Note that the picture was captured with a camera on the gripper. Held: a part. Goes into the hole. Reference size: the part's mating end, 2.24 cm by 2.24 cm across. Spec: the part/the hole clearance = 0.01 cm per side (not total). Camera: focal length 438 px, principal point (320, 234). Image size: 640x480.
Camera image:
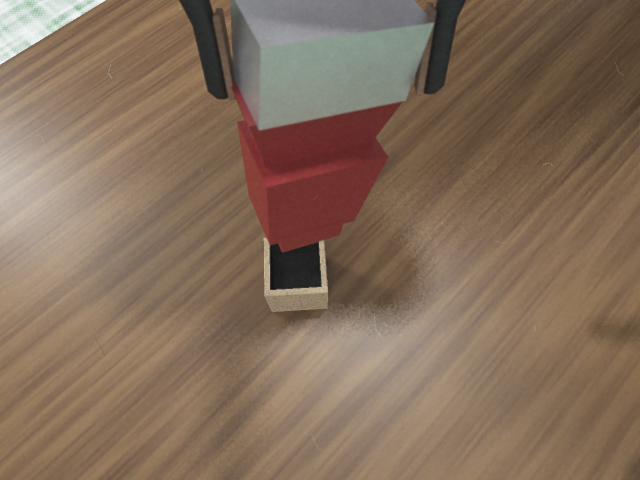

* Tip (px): (297, 233)
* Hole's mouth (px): (295, 264)
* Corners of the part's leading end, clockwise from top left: (277, 225), (305, 218), (317, 242), (288, 250)
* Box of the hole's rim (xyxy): [269, 239, 321, 290]
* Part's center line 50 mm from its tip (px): (312, 141)
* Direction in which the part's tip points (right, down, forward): [-0.13, 0.54, 0.83]
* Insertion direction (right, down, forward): [0.01, 0.39, 0.92]
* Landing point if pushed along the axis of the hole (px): (301, 259)
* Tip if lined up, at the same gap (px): (290, 238)
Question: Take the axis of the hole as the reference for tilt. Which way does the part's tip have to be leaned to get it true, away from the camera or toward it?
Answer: Away
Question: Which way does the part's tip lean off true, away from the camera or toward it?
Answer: Toward
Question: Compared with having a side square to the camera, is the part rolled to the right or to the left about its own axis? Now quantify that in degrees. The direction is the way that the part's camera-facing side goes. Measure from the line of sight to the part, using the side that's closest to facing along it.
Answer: Right, 29.5°
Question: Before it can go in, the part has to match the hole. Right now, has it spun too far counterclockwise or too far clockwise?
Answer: counterclockwise
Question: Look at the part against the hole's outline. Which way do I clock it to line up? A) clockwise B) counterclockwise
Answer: A
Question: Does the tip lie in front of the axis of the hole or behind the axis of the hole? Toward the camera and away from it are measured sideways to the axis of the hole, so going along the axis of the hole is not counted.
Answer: Behind
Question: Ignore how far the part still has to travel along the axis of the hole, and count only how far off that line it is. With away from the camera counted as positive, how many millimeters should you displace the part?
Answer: -1.5 mm
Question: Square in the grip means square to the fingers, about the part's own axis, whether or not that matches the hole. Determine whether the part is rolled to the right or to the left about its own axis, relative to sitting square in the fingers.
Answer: Right
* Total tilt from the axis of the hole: 12.8°
